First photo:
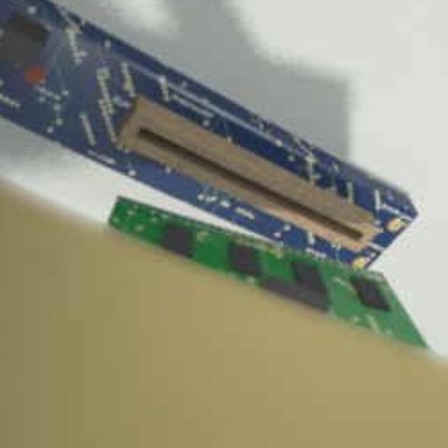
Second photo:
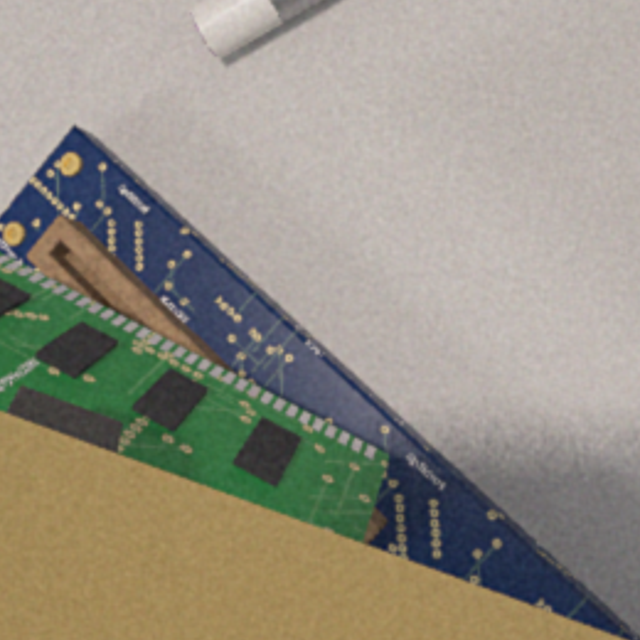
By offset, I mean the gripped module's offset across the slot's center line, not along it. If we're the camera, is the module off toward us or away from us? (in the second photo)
toward us
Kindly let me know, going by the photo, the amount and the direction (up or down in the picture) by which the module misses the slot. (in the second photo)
Up, 4 mm
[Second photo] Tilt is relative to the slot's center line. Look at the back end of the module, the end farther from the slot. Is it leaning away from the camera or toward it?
Toward it
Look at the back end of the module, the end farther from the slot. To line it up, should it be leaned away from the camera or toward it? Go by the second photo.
Away
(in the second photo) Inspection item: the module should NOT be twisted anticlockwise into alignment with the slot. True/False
True
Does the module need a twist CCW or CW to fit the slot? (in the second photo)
It needs a 13.3° twist CW.
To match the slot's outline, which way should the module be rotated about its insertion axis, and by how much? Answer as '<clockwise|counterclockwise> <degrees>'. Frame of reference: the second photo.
clockwise 13.3
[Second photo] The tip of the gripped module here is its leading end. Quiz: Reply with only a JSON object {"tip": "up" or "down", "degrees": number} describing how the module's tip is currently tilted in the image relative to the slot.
{"tip": "up", "degrees": 19.9}
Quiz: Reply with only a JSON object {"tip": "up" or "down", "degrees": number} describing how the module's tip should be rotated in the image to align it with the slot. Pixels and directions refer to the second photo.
{"tip": "down", "degrees": 19.9}
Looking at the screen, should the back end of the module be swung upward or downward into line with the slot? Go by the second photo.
upward
